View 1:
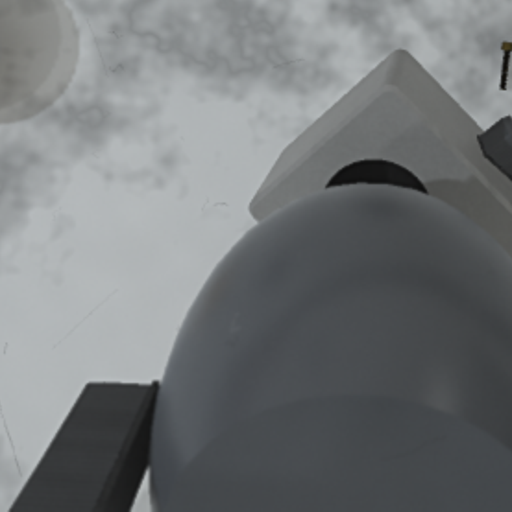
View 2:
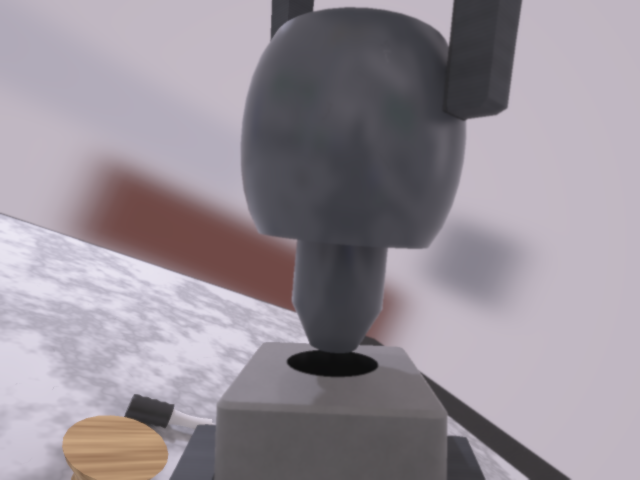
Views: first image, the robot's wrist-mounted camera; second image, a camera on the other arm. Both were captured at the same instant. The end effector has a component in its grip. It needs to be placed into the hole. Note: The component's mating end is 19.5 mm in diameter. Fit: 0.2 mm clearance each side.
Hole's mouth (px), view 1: (376, 211)
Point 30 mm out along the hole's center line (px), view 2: (336, 223)
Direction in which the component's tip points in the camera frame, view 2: [-0.09, 0.99, 0.06]

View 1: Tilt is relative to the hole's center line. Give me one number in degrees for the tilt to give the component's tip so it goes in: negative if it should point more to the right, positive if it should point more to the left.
-5°

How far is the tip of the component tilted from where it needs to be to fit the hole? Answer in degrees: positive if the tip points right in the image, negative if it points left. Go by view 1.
-5°
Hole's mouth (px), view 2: (332, 361)
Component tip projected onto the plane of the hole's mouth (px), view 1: (376, 210)
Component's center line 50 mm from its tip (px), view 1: (363, 454)
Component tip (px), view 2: (333, 344)
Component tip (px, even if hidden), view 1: (373, 220)
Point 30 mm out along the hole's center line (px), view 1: (351, 312)
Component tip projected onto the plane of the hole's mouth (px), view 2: (332, 361)

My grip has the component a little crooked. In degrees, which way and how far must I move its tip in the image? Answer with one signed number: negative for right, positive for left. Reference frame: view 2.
-3°

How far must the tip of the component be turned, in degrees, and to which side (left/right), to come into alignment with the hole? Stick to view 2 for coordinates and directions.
3 degrees, right
